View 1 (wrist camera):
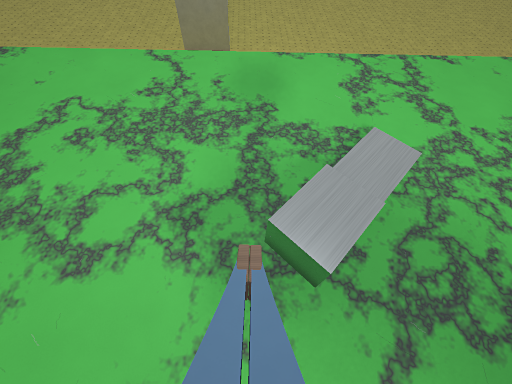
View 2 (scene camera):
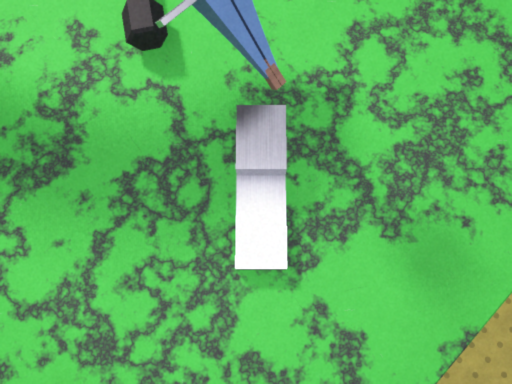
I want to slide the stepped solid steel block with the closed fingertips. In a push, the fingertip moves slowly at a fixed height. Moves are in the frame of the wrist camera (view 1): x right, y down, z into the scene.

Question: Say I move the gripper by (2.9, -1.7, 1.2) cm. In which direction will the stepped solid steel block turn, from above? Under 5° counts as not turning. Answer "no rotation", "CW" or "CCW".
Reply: no rotation

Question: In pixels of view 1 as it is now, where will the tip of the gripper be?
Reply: (294, 222)

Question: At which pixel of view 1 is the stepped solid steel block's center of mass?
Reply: (342, 201)

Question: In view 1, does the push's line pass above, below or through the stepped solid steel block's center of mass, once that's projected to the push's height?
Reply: Through it
